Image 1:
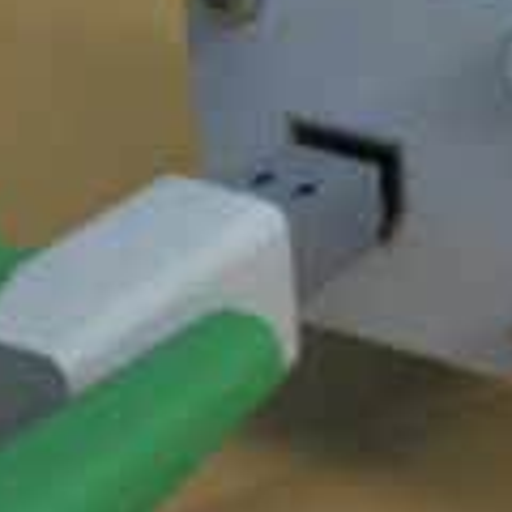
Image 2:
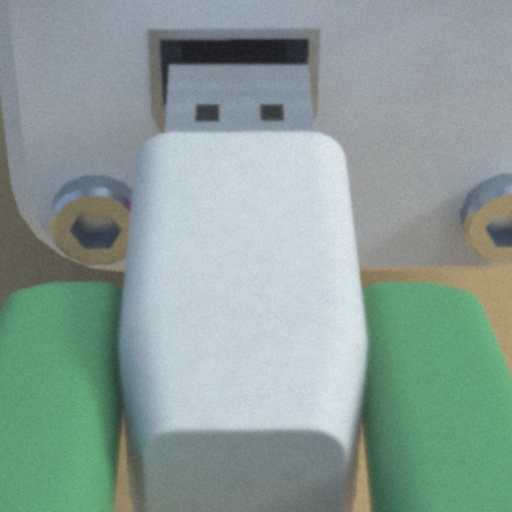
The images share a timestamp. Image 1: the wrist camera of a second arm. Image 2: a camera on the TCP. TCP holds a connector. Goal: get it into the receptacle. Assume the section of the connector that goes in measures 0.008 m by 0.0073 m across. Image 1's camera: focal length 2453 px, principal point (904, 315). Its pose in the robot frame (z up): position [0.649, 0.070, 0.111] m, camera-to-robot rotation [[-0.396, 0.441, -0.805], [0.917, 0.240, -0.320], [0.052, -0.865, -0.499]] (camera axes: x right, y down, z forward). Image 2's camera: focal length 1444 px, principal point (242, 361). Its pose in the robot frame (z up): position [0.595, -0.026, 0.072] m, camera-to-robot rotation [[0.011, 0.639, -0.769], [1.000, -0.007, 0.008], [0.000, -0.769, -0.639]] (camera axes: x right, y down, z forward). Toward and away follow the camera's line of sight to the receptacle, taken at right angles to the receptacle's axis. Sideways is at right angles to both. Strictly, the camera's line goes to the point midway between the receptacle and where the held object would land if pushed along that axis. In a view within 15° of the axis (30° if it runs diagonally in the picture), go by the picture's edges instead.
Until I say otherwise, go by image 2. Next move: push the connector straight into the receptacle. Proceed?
Yes. It's lined up and straight, so push it straight in.
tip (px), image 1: (336, 198)
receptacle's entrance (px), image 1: (347, 184)
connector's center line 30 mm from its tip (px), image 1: (51, 394)
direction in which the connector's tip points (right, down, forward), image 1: [0.40, -0.44, 0.80]
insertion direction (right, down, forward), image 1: [0.40, -0.44, 0.80]
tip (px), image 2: (239, 118)
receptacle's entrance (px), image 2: (234, 99)
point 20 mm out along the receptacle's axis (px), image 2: (236, 302)
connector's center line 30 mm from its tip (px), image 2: (243, 472)
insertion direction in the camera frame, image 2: [-0.01, -0.64, 0.77]
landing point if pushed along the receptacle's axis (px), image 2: (238, 103)
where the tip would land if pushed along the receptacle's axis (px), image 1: (350, 188)
